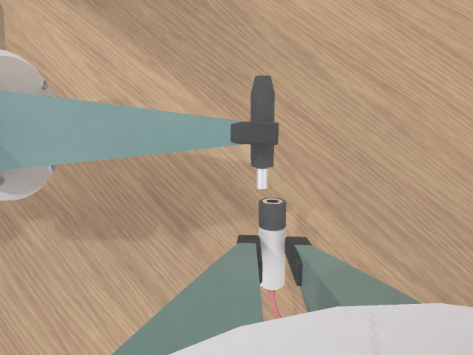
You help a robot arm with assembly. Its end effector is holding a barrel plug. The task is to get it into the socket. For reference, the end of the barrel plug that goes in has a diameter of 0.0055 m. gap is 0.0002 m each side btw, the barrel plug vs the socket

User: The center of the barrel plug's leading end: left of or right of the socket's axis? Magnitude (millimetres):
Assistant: Left, 4.9 mm
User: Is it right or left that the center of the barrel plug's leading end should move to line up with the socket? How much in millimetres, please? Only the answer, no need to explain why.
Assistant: Right, 4.9 mm
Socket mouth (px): [272, 201]
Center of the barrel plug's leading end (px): [262, 189]
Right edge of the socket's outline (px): [278, 201]
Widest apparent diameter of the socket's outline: 13 px
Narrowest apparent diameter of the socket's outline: 4 px
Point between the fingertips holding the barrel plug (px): [274, 132]
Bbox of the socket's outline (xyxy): [266, 199, 278, 203]
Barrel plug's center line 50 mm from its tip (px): [262, 76]
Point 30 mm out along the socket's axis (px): [273, 136]
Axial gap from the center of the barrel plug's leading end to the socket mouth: 5.6 mm
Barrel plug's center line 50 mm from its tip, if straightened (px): [262, 76]
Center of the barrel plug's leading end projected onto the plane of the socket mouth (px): [262, 201]
